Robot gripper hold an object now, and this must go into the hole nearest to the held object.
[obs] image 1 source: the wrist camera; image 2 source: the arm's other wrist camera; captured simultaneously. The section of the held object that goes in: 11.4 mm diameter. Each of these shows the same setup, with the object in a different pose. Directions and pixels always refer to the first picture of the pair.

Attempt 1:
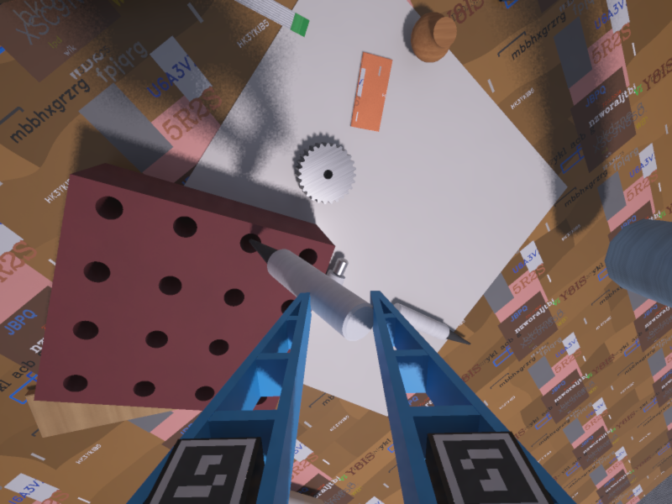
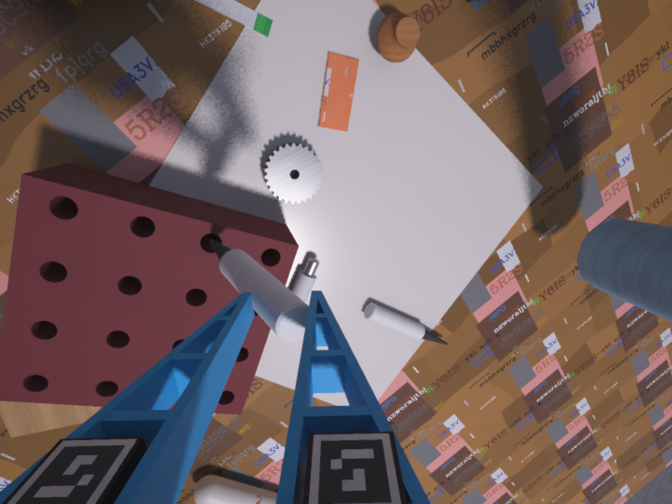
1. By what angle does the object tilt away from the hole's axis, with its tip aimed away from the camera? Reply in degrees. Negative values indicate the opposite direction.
-3.4
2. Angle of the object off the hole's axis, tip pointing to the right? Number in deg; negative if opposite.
-18.4

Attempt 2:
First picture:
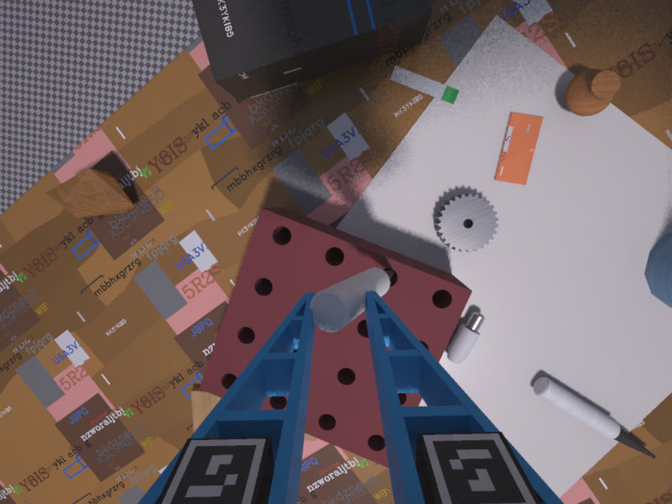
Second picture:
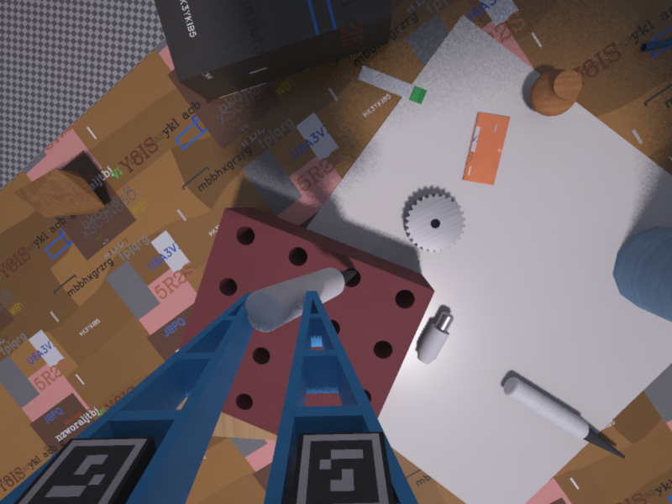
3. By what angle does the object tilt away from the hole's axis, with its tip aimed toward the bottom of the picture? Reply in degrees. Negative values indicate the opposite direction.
2.7
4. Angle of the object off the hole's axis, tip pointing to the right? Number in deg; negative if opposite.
16.4
